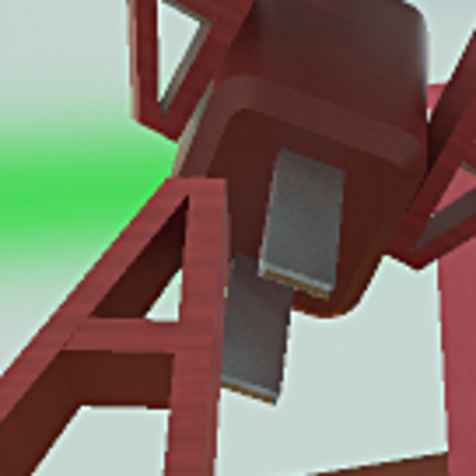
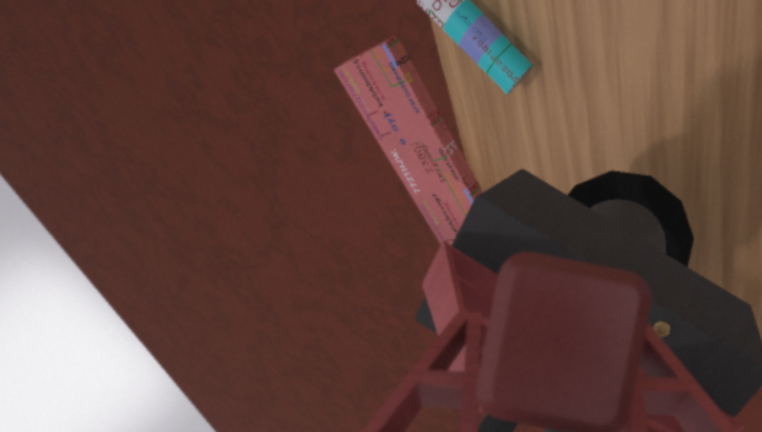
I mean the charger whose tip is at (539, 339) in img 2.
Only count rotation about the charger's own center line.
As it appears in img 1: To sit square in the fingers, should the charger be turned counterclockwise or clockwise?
Clockwise
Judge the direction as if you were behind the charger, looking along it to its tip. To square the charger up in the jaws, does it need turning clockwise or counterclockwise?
Counterclockwise
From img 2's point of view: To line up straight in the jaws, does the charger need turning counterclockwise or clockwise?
Counterclockwise
